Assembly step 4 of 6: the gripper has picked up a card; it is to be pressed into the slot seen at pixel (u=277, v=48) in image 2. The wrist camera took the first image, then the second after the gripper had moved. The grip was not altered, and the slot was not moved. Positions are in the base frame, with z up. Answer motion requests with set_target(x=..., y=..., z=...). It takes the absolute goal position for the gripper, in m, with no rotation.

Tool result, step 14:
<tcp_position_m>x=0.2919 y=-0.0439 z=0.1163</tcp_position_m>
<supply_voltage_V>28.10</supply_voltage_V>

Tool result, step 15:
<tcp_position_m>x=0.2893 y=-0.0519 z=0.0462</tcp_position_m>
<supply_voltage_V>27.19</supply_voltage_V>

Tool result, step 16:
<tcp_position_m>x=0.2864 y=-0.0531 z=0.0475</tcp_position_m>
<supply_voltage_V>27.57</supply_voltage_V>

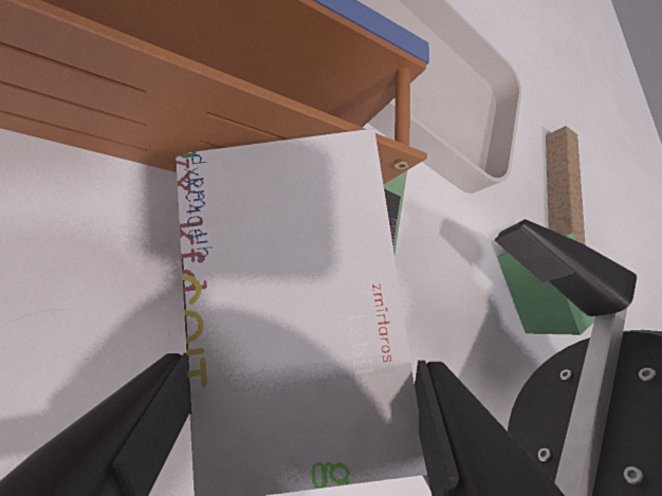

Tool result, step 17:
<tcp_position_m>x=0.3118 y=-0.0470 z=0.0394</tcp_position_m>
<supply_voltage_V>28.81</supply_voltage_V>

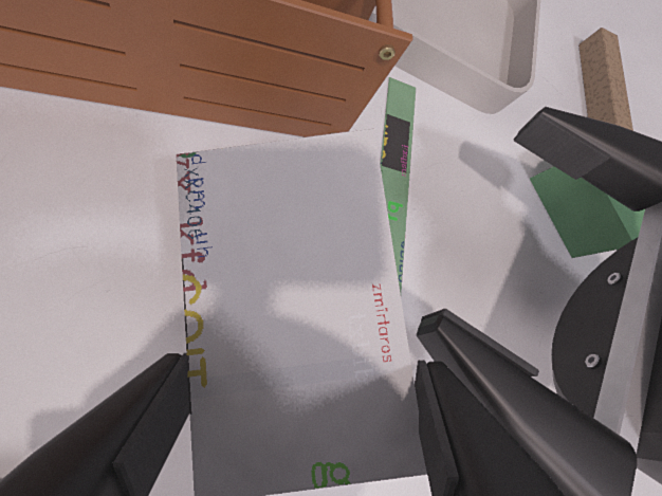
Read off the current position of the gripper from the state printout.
x=0.3118 y=-0.0470 z=0.0394

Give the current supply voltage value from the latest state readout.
28.81 V

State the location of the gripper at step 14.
x=0.2919 y=-0.0439 z=0.1163
